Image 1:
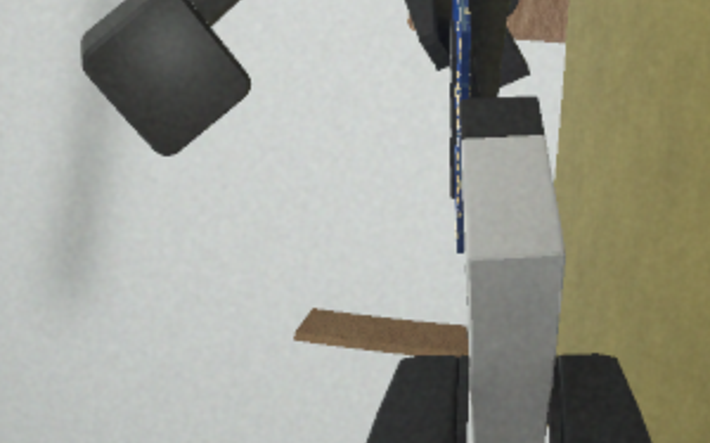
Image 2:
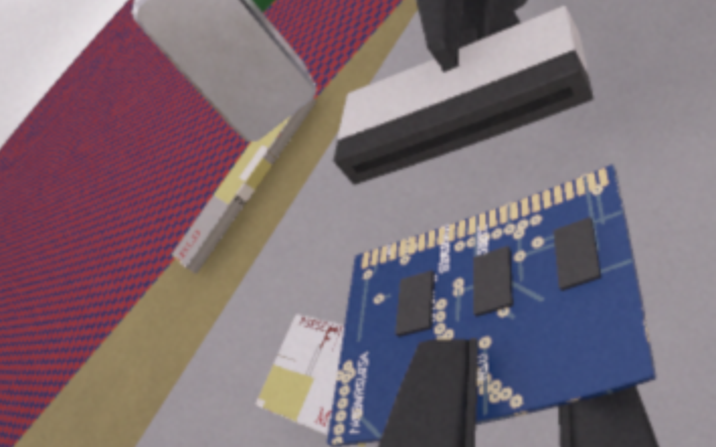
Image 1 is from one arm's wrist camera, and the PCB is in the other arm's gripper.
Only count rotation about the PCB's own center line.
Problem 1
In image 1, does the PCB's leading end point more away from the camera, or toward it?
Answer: Toward
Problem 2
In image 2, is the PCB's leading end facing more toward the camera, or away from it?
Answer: Away
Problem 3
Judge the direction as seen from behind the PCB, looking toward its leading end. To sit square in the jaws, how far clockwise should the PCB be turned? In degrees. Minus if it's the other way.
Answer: +26
